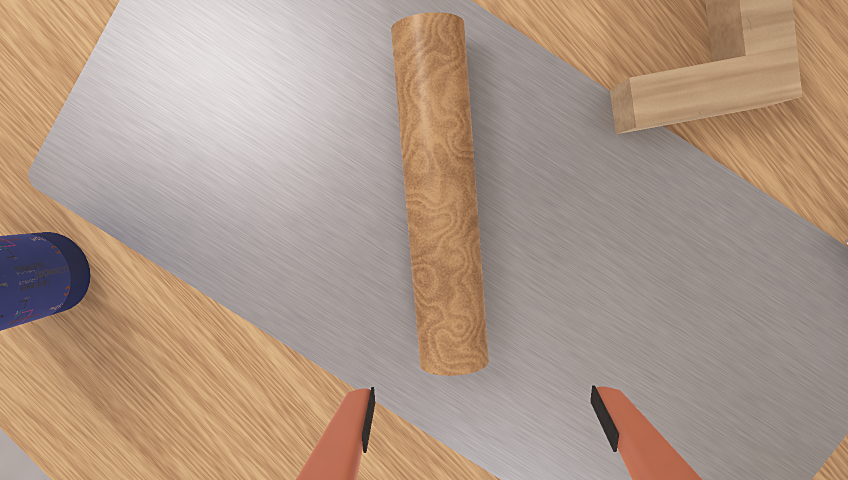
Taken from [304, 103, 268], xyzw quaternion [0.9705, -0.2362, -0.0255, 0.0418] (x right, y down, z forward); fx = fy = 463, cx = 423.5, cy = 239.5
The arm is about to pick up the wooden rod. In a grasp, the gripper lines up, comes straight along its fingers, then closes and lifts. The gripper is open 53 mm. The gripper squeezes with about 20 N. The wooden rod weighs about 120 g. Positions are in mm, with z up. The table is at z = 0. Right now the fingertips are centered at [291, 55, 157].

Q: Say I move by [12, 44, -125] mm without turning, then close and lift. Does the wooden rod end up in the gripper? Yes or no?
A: No

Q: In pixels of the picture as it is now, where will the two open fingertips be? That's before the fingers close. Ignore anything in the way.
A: [388, 206] and [492, 204]

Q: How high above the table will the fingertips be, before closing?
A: 32 mm

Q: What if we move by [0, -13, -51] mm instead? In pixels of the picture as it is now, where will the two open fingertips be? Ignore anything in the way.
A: [411, 366] and [560, 365]

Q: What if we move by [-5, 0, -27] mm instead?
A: [372, 365] and [546, 363]
